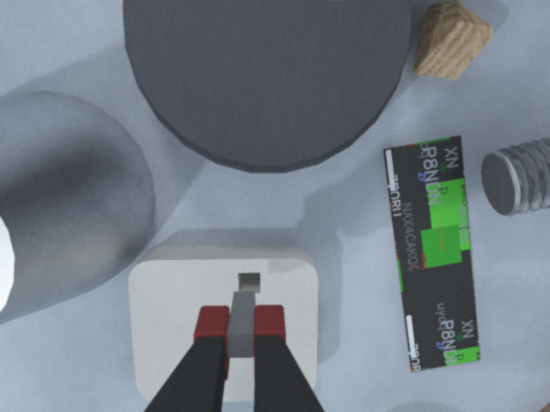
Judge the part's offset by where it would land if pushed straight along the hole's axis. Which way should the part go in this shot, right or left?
It should go right.
